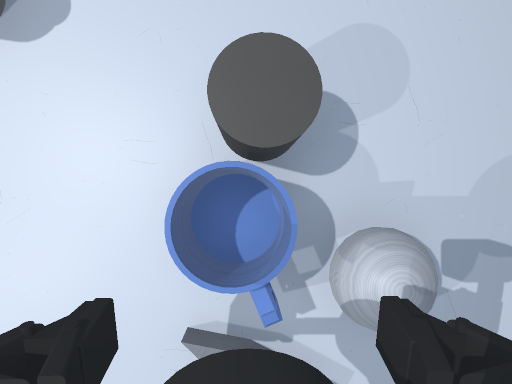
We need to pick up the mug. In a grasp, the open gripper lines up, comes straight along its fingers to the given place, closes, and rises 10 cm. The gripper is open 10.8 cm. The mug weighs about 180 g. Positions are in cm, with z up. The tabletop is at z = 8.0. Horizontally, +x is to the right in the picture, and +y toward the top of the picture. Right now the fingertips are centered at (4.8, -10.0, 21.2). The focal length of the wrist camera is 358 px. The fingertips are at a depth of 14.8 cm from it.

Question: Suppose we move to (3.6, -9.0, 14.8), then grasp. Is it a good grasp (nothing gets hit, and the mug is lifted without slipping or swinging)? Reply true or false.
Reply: true

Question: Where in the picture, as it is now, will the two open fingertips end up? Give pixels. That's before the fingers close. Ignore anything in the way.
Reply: (135, 266) and (318, 265)

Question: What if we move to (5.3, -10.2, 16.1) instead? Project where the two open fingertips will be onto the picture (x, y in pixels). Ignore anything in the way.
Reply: (160, 293) and (353, 292)

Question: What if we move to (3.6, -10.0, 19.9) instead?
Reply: (100, 313) and (340, 311)
